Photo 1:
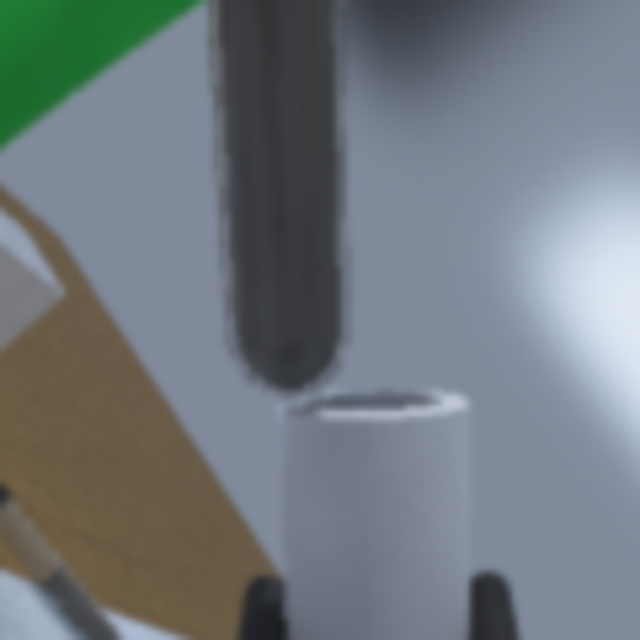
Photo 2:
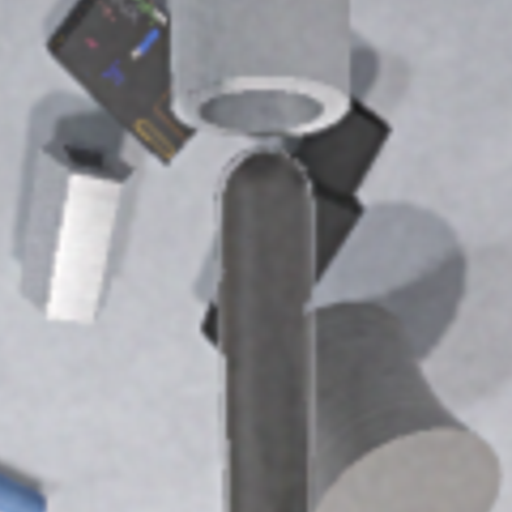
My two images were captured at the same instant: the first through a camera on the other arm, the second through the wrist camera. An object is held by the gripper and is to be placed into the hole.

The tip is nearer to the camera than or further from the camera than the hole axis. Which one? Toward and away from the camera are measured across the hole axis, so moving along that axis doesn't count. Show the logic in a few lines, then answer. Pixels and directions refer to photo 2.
Photo 2: tip at (262, 148), hole at (260, 112)
Photo 1: tip at (290, 395), hole at (373, 401)
Let g be the gap along the axis, d the offset away from photo 2's camera, and s the offset to the right in photo 2
s ≈ 0.1 mm
In photo 2 it looks 4.6 mm out along the axis: 0.96 g + 0.29 d = 4.6
In photo 1 it looks -9.7 mm across the axis (right is positive): -0.9 d + 0.43 s = -9.7
Solving: g = 1.5 mm, d = 10.8 mm
Final answer: further

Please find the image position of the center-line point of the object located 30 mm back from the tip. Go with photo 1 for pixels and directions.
(280, 118)

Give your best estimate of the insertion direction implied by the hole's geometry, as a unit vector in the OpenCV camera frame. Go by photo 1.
[0.02, 0.96, 0.28]

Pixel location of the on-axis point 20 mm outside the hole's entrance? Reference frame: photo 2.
(263, 272)

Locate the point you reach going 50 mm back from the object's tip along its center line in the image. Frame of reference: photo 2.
(267, 496)

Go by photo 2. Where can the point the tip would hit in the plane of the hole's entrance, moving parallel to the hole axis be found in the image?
(262, 136)

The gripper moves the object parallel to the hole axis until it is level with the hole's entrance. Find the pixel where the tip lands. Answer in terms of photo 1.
(290, 408)

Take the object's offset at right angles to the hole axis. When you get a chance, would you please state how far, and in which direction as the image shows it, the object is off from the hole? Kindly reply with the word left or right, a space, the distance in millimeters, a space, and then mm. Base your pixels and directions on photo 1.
left 9.9 mm

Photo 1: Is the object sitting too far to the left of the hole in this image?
Yes
